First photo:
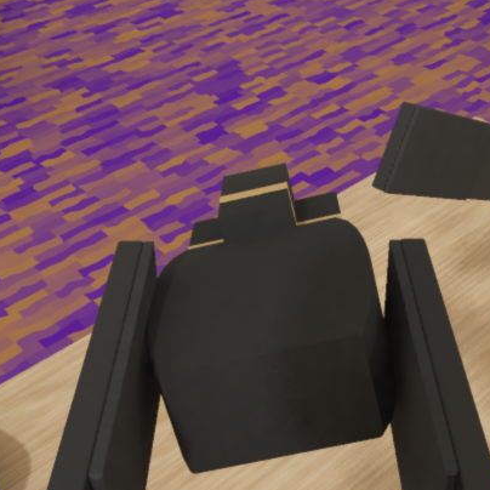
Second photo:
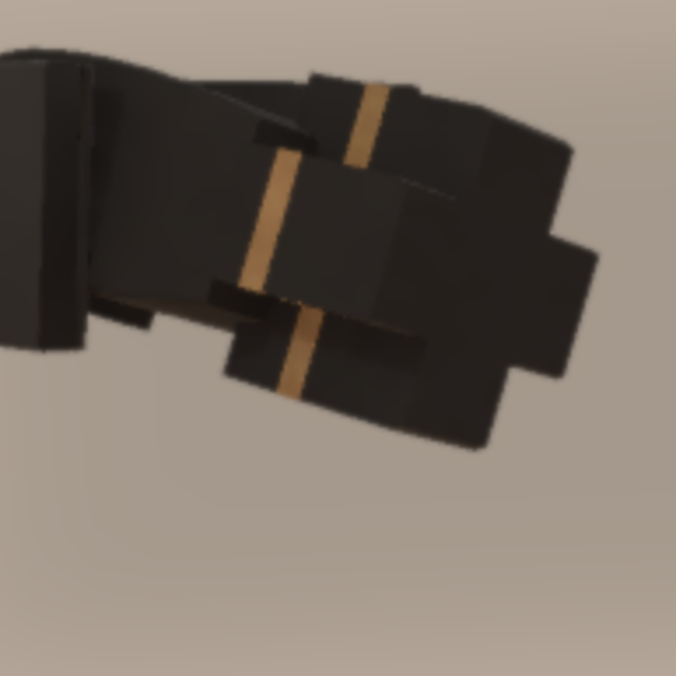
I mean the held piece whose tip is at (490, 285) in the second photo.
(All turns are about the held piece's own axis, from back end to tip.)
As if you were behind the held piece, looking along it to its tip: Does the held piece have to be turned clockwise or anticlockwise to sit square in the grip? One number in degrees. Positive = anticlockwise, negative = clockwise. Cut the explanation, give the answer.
-13

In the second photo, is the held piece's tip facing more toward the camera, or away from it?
Toward
